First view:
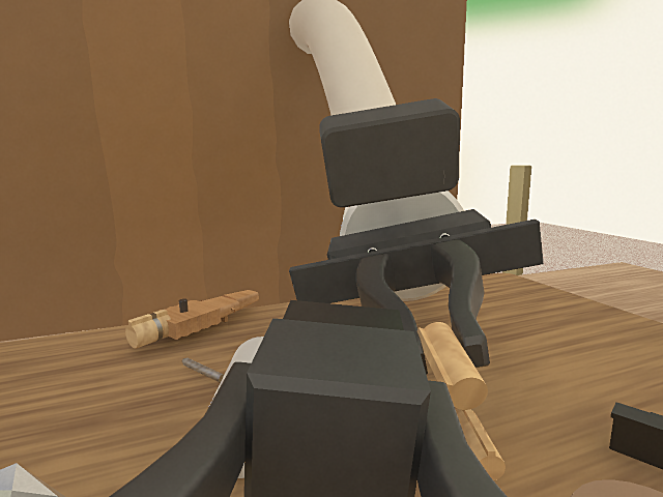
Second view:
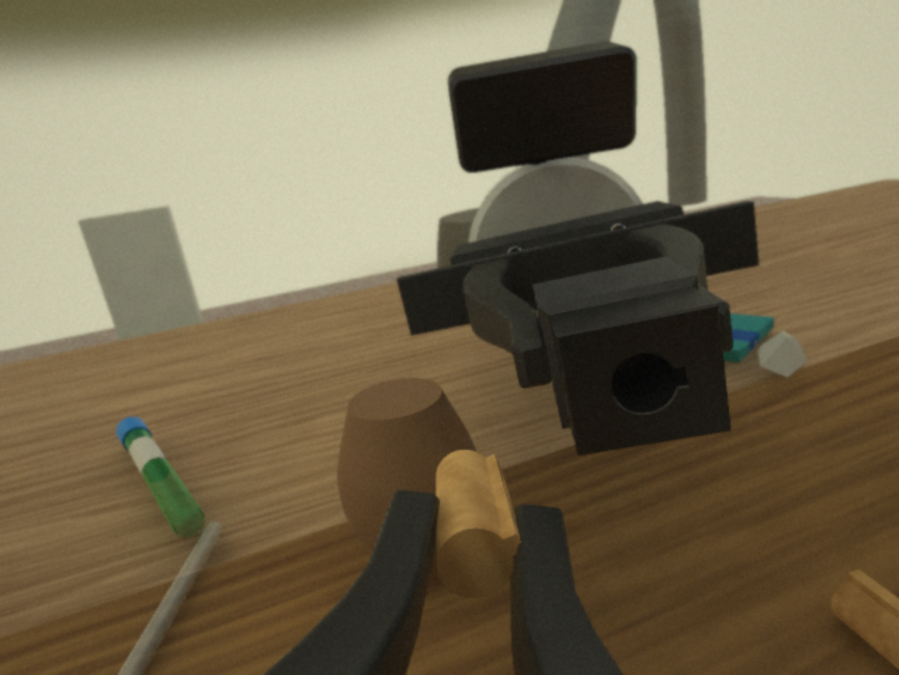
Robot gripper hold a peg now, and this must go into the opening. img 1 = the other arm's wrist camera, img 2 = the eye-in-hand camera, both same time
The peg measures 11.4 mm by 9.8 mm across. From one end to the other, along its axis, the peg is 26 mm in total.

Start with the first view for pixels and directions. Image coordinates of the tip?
[468, 394]
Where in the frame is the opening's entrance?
[340, 347]
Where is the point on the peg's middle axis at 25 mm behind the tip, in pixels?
[437, 338]
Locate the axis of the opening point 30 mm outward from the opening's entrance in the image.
[344, 300]
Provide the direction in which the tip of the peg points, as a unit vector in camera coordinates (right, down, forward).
[0.07, 0.35, -0.94]
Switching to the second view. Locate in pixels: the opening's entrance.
[644, 384]
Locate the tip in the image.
[464, 476]
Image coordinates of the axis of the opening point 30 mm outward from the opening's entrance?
[708, 482]
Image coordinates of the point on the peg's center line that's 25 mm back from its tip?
[474, 557]
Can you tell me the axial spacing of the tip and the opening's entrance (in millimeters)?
1.7 mm
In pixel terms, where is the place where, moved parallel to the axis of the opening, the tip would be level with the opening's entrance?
[464, 471]
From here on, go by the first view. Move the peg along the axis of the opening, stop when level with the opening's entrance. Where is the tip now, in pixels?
[470, 398]
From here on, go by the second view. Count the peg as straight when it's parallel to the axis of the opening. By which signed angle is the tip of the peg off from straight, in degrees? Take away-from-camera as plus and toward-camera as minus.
+5°
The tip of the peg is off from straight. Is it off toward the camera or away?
away
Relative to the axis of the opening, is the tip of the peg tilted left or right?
Left
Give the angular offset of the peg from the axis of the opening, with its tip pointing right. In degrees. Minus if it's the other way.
-8
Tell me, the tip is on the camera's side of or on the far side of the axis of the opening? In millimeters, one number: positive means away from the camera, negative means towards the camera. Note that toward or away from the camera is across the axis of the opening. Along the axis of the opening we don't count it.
10.6
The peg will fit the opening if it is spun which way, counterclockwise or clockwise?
clockwise
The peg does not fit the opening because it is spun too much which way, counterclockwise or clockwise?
counterclockwise
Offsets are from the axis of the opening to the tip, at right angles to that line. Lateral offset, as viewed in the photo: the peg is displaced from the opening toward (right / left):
Left
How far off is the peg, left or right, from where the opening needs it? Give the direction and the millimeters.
32.4 mm left
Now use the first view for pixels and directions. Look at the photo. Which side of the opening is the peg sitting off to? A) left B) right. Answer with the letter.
B
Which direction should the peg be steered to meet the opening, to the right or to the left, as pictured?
It should be steered to the left.
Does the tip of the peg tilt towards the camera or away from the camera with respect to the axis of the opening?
Away
